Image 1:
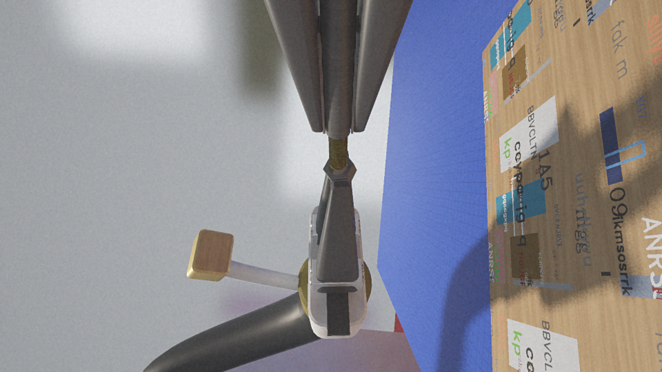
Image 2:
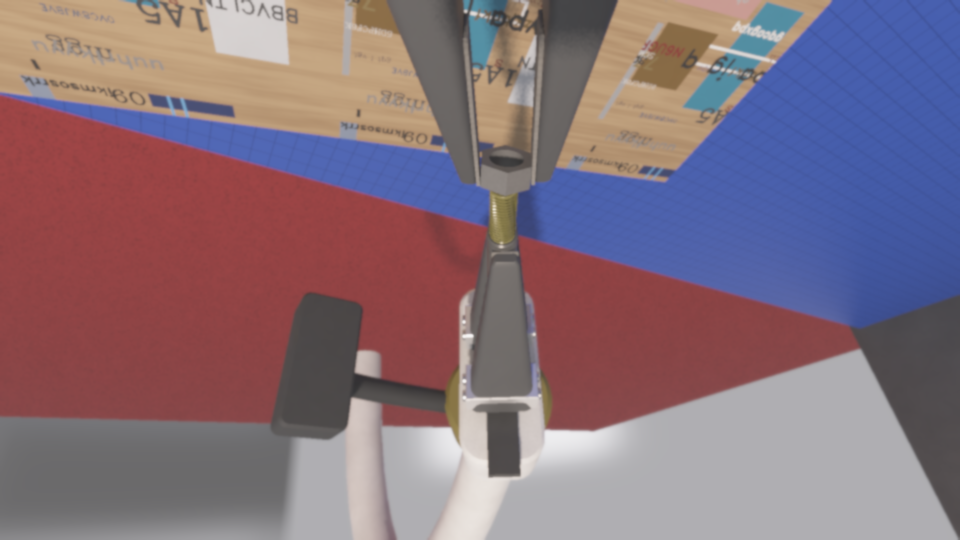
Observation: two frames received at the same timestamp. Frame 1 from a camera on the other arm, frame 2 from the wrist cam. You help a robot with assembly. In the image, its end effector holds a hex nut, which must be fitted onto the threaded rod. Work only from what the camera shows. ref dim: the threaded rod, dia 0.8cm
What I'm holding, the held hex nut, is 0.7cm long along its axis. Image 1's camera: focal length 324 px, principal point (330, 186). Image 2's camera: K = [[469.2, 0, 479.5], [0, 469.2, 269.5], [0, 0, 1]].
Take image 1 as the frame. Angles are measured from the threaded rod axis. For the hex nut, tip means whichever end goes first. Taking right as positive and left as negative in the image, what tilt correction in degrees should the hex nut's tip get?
16°
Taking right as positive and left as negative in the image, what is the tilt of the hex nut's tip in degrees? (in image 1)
-16°
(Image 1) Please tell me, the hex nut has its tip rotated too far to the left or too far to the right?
Too far to the left.
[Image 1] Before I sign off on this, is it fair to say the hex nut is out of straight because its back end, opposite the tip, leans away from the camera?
Yes
